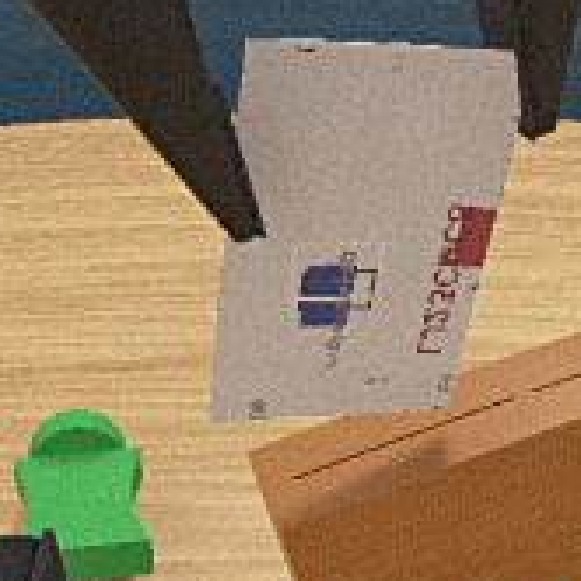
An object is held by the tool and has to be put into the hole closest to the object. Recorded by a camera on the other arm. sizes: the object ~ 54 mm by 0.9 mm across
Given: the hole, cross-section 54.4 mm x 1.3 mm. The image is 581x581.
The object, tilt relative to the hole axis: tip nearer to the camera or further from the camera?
further
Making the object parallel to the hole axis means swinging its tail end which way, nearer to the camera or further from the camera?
further
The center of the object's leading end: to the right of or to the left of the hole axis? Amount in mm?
left, 15 mm
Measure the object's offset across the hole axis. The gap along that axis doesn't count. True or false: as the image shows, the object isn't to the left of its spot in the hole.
False
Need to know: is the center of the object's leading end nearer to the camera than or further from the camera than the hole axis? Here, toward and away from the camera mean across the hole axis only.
nearer
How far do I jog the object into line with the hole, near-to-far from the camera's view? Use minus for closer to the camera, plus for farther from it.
+3 mm
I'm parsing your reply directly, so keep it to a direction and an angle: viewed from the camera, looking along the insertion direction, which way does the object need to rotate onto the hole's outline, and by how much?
counterclockwise 2°
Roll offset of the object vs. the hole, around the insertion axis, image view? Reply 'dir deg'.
cw 2
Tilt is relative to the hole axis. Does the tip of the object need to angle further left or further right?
Further right
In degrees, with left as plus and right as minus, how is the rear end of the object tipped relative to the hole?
-20°
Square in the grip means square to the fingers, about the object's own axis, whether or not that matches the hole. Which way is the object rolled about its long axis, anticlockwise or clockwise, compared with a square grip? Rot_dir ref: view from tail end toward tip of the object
clockwise
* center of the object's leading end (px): [330, 415]
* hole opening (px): [405, 437]
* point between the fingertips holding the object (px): [387, 173]
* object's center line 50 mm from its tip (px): [365, 215]
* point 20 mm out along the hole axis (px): [388, 366]
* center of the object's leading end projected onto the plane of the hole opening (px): [343, 461]
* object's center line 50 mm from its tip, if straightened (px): [271, 216]
